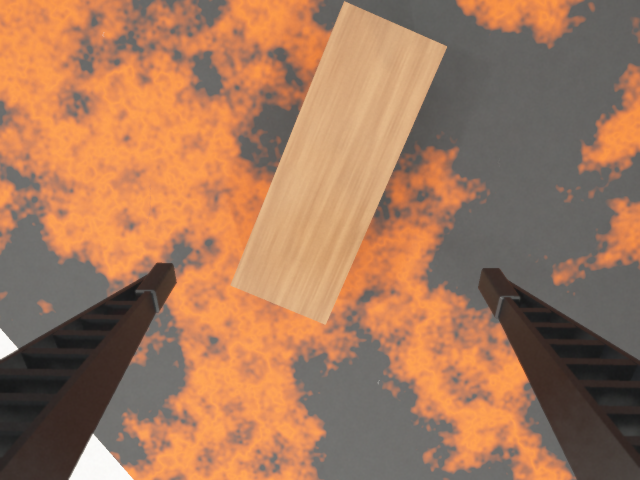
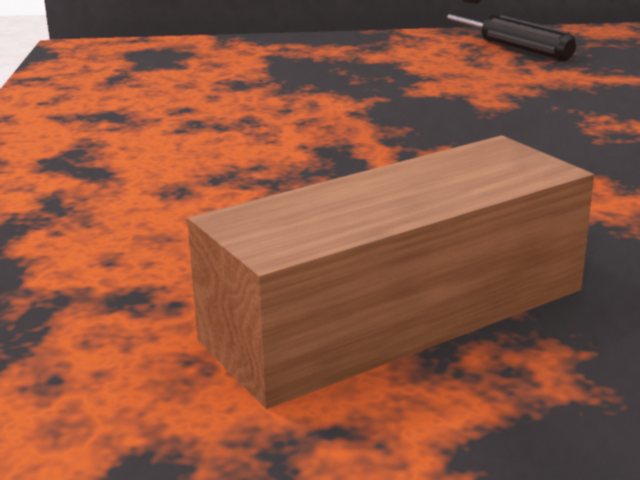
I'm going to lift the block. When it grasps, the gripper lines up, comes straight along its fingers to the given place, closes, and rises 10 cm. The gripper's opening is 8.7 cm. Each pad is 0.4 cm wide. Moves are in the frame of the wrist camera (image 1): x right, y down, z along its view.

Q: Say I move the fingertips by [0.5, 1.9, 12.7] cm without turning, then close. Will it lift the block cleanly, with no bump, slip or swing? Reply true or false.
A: false
